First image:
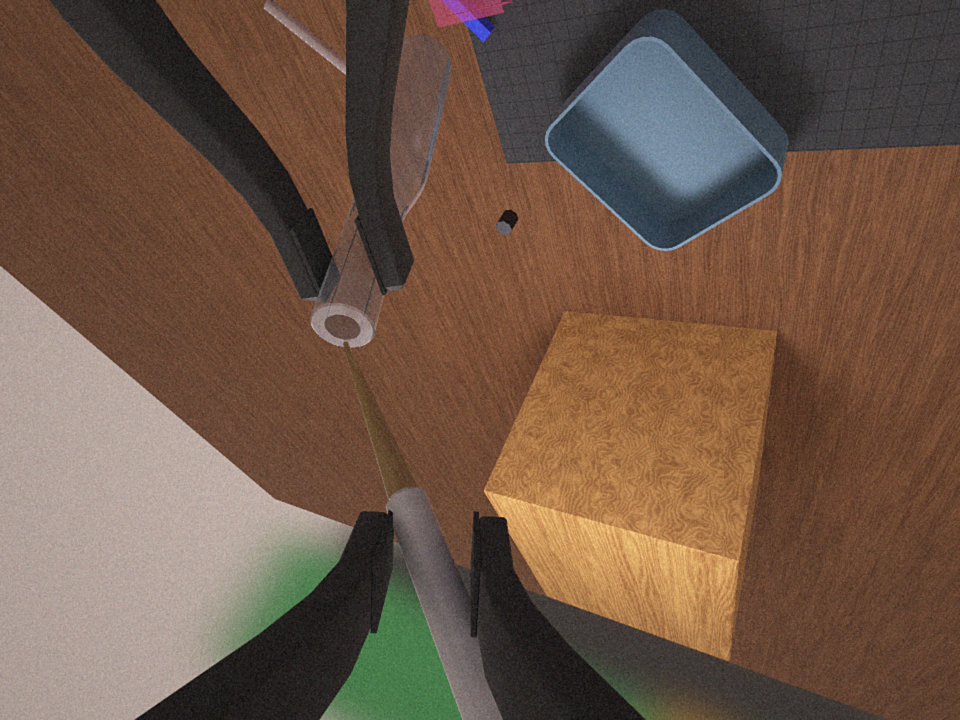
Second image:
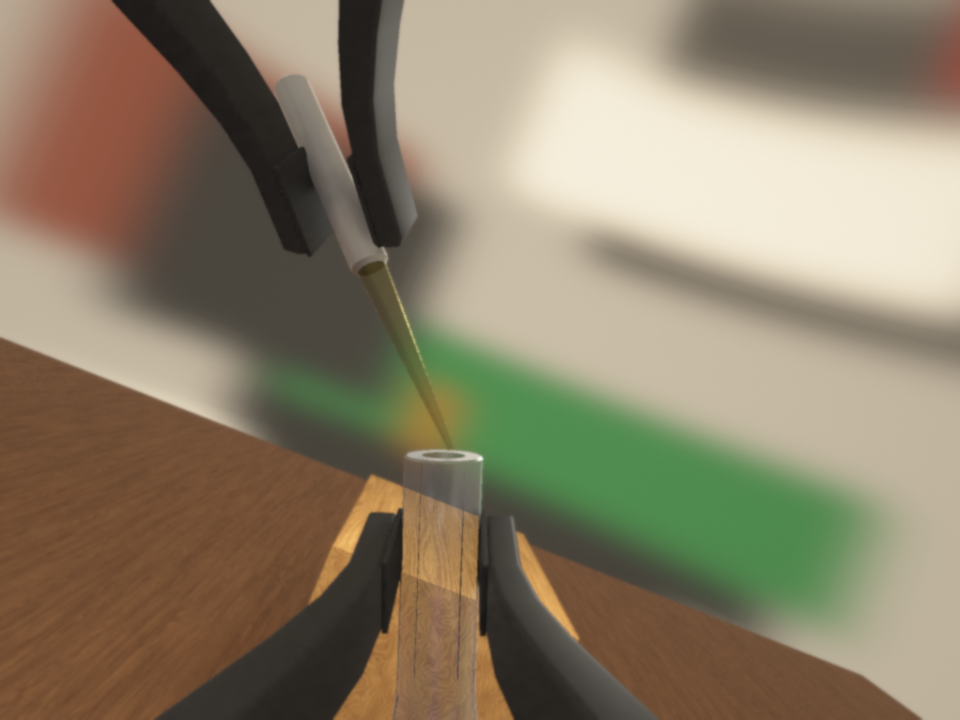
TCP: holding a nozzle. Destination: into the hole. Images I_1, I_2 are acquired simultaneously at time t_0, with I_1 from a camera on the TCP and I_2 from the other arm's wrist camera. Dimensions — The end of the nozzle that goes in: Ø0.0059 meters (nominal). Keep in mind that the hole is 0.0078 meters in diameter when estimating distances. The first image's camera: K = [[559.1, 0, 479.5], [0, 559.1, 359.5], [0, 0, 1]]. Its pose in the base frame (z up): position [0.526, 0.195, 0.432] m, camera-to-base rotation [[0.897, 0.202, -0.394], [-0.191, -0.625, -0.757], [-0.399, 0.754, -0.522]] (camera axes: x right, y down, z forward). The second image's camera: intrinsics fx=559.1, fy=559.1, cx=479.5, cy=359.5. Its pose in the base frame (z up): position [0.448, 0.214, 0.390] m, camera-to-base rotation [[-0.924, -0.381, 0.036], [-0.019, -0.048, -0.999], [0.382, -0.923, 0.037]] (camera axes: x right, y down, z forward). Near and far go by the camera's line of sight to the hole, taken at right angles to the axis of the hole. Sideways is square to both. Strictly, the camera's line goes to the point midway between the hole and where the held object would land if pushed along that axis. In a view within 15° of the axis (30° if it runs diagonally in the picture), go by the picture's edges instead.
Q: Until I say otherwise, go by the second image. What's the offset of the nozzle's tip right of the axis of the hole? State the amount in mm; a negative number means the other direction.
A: 1
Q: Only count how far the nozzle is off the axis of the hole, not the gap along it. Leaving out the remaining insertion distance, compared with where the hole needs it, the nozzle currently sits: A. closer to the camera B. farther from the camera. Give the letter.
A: B
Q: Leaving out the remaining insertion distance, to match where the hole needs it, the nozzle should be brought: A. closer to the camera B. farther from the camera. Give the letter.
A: A
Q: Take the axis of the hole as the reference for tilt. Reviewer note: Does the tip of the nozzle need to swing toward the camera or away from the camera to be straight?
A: The tip needs to swing 11.1° away from the camera.
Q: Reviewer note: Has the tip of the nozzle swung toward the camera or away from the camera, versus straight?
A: The tip has swung 11.1° toward the camera.
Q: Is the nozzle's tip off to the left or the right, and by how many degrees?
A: The right, 25.8°
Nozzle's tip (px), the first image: [345, 343]
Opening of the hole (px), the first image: [342, 327]
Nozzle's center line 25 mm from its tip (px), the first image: [380, 434]
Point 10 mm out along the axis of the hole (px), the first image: [331, 362]
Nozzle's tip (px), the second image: [451, 449]
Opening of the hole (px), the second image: [443, 455]
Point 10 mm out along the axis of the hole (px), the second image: [445, 398]
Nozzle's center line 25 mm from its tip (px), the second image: [399, 330]
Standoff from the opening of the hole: 0 mm
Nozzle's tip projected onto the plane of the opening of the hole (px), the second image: [451, 451]
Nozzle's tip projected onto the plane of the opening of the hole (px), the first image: [345, 342]
